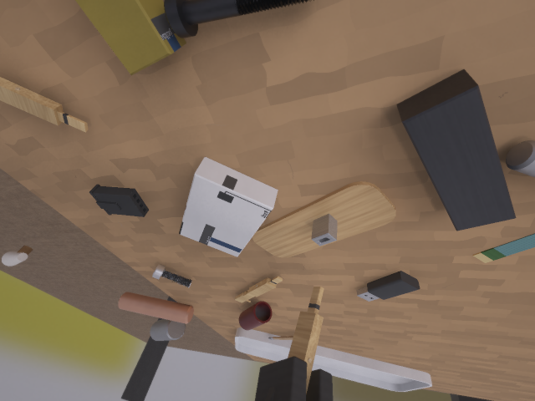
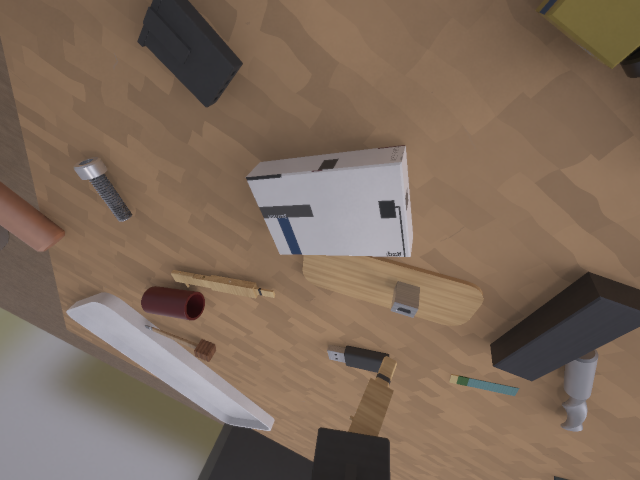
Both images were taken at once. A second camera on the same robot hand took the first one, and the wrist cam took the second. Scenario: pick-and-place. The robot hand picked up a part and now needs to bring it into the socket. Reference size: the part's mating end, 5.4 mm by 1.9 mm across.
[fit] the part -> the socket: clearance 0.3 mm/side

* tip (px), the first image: (318, 287)
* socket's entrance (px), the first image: (323, 240)
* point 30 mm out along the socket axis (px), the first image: (320, 299)
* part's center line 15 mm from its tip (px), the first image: (309, 321)
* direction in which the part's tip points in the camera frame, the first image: [0.35, -0.77, 0.53]
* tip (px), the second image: (391, 359)
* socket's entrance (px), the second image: (404, 310)
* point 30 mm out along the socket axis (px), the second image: (396, 375)
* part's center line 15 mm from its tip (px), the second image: (377, 394)
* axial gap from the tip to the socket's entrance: 23.8 mm
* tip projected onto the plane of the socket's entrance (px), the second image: (397, 310)
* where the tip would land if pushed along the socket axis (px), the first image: (321, 243)

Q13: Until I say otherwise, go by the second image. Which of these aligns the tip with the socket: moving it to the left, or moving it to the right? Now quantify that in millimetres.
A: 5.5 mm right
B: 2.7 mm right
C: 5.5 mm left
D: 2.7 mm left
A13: B

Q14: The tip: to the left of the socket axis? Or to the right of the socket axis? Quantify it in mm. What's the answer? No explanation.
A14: left, 2.7 mm

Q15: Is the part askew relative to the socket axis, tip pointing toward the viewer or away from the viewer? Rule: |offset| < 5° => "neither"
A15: neither

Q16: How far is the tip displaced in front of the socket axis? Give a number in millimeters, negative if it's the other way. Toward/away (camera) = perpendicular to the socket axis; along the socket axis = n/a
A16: -0.7

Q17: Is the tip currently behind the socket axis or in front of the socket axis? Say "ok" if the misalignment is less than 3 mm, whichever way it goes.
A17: ok

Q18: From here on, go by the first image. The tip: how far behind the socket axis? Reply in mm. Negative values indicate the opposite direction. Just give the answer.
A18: 2.5

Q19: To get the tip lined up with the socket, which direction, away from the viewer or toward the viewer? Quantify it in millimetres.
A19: toward, 2.5 mm
